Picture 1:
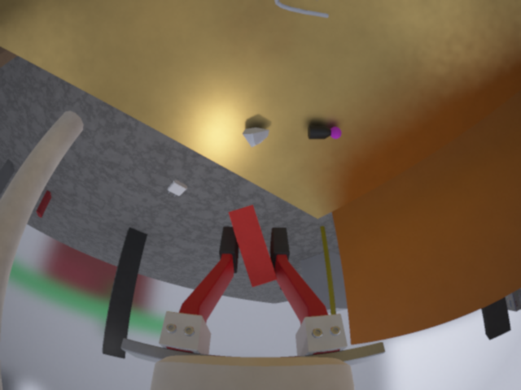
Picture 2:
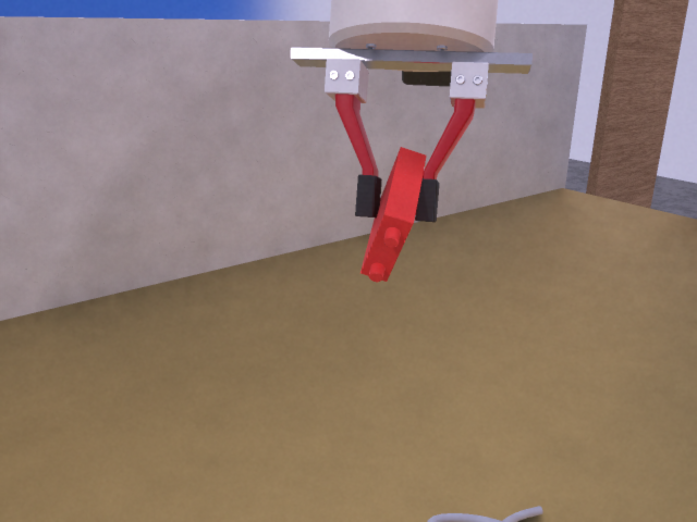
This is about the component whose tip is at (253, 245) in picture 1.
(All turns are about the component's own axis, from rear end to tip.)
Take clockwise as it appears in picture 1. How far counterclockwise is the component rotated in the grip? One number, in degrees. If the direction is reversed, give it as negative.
+19
